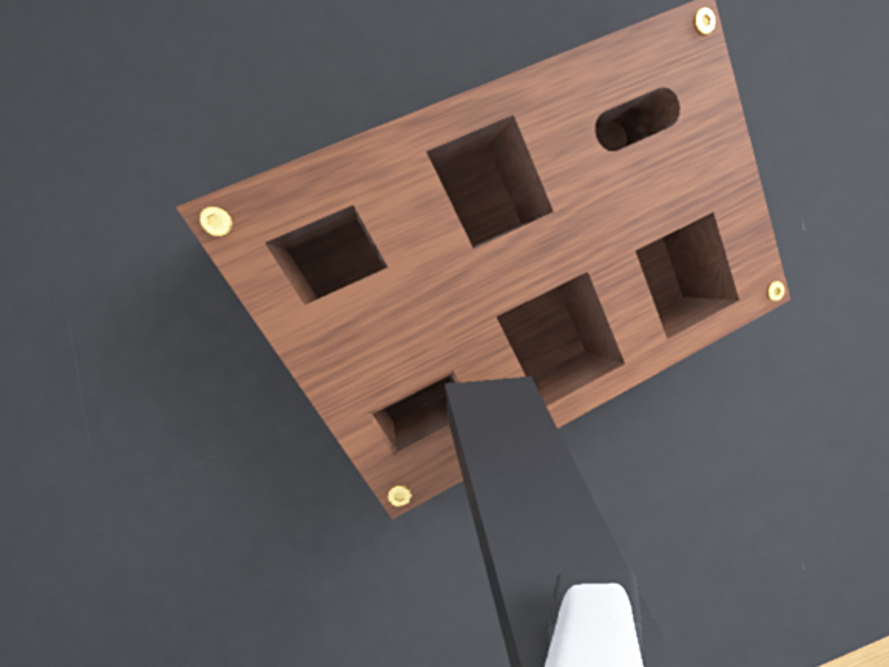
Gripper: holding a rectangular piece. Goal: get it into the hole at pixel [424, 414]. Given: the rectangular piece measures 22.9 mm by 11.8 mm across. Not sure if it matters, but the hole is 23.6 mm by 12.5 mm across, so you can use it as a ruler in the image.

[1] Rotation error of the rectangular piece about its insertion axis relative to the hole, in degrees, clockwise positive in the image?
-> +22

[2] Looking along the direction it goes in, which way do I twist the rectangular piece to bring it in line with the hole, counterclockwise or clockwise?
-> Twist it 22° counterclockwise.

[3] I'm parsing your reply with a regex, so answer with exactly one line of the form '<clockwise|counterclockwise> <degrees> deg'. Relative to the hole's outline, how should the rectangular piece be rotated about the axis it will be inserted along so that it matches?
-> counterclockwise 22 deg

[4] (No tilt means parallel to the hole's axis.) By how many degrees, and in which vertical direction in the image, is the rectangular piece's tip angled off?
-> 20° up

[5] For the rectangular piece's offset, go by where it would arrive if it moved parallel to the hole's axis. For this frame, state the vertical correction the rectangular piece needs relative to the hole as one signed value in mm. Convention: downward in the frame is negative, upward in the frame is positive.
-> -4.7 mm

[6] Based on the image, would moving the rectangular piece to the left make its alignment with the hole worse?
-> No

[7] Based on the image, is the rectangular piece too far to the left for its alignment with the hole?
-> No
